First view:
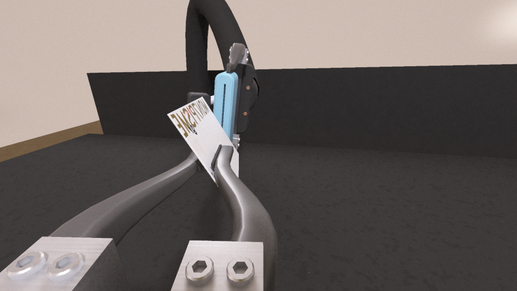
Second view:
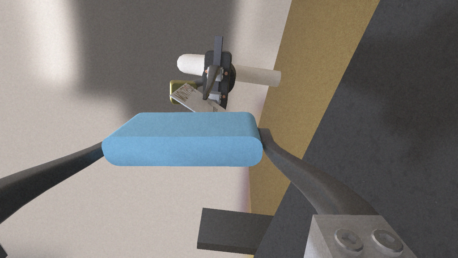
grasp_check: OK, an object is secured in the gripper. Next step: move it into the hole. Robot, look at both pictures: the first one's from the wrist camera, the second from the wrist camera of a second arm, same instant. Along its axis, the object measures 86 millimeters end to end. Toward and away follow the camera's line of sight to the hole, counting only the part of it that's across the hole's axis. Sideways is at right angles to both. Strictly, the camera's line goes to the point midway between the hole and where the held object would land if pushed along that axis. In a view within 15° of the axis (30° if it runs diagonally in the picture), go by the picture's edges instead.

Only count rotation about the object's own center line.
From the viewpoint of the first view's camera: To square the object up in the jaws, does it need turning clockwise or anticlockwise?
clockwise
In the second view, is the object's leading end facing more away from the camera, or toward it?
toward
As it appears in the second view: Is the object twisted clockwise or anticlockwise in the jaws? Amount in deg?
clockwise, 30 deg
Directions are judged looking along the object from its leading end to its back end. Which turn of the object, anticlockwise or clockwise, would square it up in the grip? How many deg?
anticlockwise, 30 deg
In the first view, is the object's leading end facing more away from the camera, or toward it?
away
